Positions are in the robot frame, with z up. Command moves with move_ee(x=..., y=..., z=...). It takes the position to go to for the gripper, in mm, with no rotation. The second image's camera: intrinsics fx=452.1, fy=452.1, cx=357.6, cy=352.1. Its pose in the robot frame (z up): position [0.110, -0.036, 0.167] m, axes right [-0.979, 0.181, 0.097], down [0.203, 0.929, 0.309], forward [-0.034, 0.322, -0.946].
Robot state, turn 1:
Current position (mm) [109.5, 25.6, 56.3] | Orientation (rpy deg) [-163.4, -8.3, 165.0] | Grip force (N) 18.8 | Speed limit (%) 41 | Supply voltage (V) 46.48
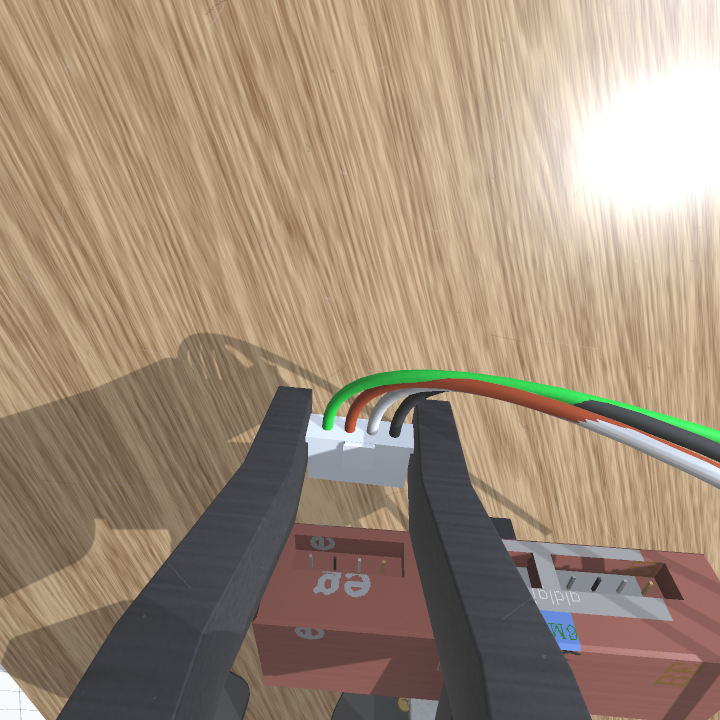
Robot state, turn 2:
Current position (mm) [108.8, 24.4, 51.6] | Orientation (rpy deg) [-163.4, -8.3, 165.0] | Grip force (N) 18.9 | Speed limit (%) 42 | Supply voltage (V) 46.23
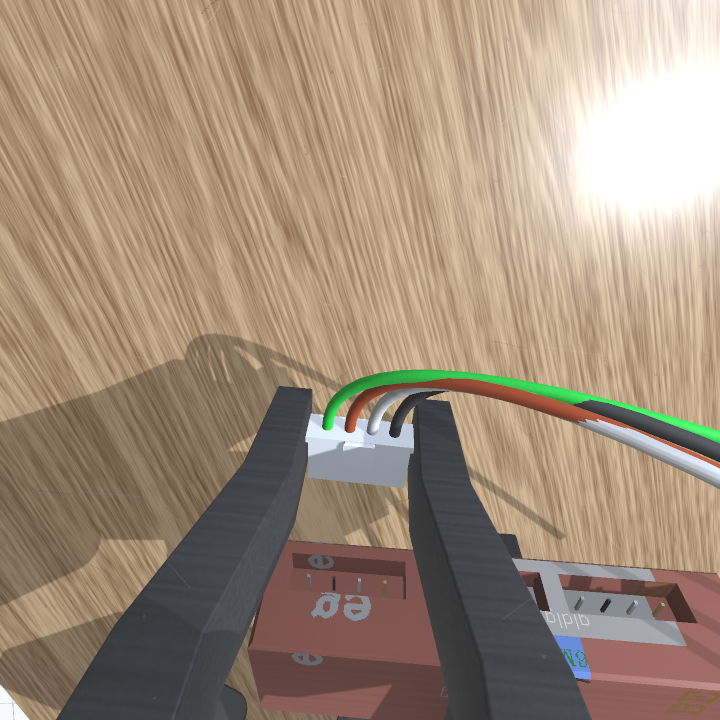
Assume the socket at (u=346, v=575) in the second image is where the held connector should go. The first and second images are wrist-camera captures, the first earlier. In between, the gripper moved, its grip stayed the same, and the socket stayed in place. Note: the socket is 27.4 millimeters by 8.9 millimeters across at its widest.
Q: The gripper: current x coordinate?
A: 108.8 mm

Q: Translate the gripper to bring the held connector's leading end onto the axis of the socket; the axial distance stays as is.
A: move_ee(x=115.4, y=31.7, z=80.4)

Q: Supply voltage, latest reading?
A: 46.23 V

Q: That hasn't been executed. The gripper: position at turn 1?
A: [109.5, 25.6, 56.3]
